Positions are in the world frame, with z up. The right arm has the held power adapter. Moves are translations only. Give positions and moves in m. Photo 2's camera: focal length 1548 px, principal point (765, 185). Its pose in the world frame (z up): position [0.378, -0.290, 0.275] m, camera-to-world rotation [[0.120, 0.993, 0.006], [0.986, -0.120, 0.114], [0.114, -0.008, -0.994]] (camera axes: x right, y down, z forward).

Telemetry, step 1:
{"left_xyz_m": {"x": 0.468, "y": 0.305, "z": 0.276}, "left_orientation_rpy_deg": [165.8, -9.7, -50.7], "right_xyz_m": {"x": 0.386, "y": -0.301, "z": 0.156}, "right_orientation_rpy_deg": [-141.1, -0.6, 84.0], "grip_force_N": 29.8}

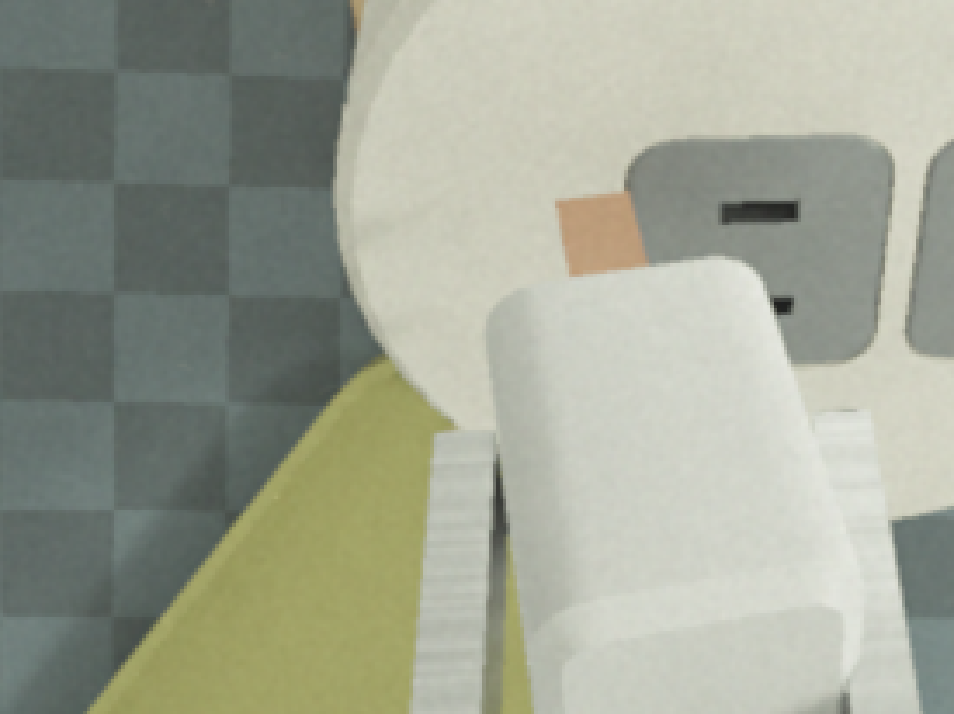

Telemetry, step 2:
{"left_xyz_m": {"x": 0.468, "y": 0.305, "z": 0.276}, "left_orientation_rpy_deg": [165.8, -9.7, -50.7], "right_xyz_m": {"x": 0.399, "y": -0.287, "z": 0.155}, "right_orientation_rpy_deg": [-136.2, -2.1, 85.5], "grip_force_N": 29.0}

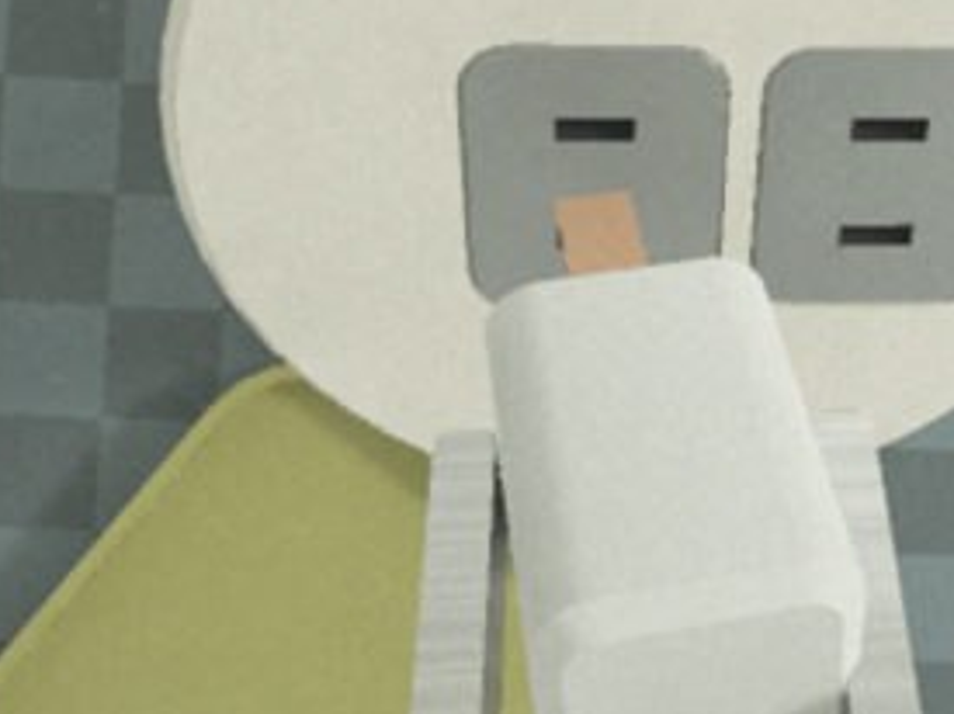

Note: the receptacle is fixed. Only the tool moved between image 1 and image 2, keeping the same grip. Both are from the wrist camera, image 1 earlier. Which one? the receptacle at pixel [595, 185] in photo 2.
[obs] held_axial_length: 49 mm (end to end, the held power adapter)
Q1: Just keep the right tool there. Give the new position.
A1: {"x": 0.399, "y": -0.287, "z": 0.155}
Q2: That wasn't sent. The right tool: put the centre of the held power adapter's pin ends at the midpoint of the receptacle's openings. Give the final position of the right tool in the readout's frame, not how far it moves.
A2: {"x": 0.393, "y": -0.286, "z": 0.144}
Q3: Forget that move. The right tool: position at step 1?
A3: {"x": 0.386, "y": -0.301, "z": 0.156}
